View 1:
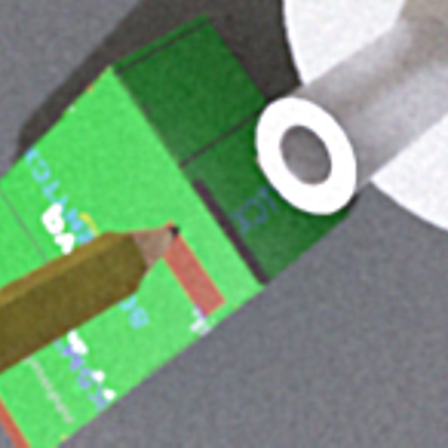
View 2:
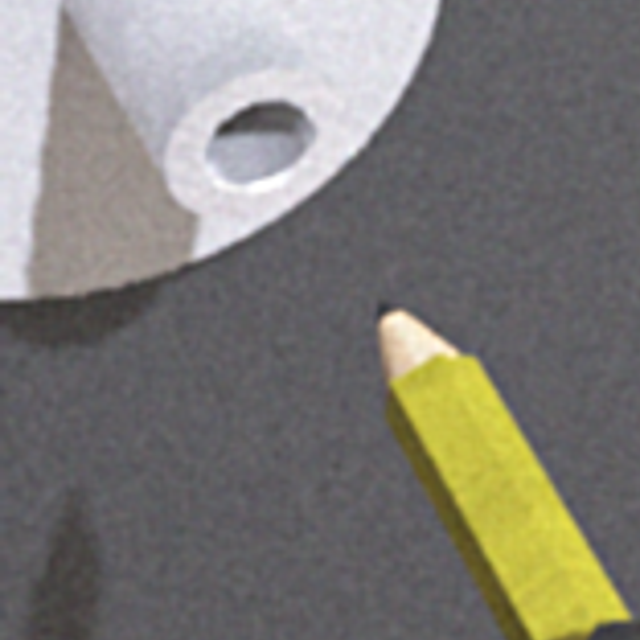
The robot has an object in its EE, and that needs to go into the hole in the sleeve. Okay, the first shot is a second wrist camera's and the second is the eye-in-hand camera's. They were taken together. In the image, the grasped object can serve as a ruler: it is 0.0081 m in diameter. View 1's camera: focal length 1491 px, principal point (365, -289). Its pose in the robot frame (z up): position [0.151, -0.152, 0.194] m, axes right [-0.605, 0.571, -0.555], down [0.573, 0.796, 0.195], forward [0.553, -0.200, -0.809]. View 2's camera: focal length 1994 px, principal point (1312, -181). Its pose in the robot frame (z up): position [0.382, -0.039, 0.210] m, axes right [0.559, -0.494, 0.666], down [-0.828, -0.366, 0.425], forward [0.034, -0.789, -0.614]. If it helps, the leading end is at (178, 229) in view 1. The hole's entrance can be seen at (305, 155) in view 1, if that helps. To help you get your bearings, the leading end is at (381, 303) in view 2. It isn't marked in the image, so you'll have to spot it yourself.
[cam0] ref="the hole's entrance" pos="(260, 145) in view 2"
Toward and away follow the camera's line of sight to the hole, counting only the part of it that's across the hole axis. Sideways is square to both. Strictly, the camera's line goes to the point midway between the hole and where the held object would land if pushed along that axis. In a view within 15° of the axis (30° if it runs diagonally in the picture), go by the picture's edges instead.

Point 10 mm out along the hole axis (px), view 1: (261, 188)
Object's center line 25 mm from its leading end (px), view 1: (37, 309)
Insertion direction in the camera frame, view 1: [0.55, -0.19, 0.81]
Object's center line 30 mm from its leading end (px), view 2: (526, 557)
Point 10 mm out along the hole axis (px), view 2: (298, 202)
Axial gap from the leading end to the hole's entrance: 25.4 mm
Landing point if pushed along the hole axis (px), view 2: (280, 150)
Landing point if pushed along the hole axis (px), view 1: (297, 143)
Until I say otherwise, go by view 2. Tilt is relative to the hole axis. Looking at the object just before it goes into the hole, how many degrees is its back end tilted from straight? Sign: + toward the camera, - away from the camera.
-7°
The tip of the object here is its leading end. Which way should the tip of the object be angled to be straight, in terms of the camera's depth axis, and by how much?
Away from the camera, 7°
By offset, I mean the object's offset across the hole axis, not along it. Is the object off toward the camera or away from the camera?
away from the camera
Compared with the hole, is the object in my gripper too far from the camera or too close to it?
It's too far from the camera.
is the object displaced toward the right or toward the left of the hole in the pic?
toward the right
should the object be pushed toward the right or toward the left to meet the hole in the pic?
toward the left
